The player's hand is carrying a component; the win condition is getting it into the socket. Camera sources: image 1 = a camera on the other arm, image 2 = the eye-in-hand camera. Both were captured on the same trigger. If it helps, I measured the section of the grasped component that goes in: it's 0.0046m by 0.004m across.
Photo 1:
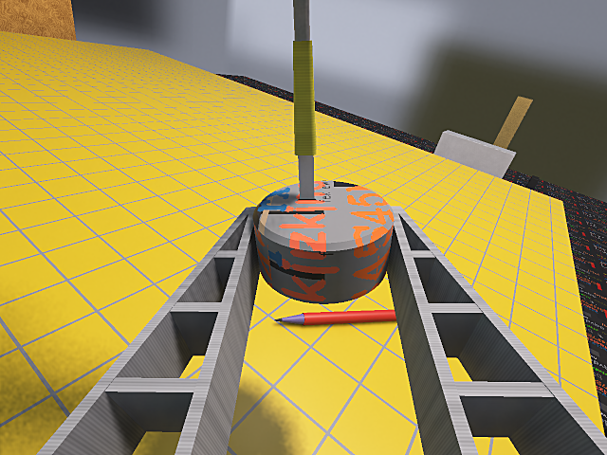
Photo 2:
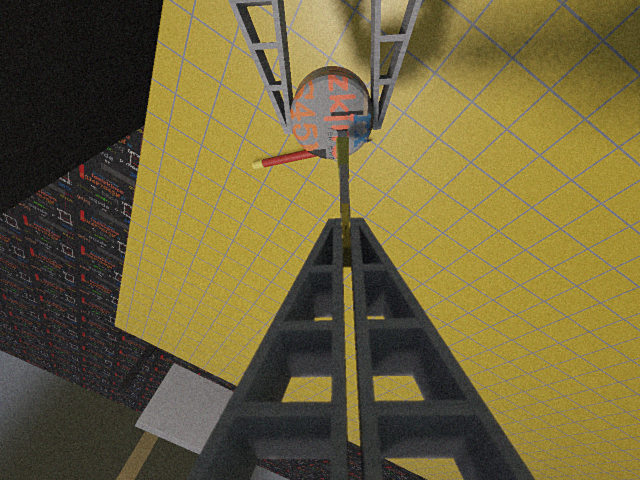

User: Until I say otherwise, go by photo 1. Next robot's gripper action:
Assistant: It's lined up and straight, so slide it straight in.
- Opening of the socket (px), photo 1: [307, 197]
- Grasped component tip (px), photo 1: [307, 197]
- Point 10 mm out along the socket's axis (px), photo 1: [306, 168]
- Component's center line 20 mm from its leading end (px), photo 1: [305, 134]
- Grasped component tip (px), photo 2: [342, 132]
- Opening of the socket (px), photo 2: [342, 132]
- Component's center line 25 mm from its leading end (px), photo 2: [342, 154]
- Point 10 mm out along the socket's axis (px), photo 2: [342, 140]
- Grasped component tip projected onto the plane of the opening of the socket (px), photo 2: [342, 132]
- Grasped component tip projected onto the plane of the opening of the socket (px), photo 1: [307, 197]

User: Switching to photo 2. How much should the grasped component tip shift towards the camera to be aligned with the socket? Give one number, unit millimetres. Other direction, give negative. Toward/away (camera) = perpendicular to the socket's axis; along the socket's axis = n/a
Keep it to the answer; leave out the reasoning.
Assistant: 0.0

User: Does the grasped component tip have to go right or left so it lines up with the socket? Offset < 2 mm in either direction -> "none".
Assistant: none
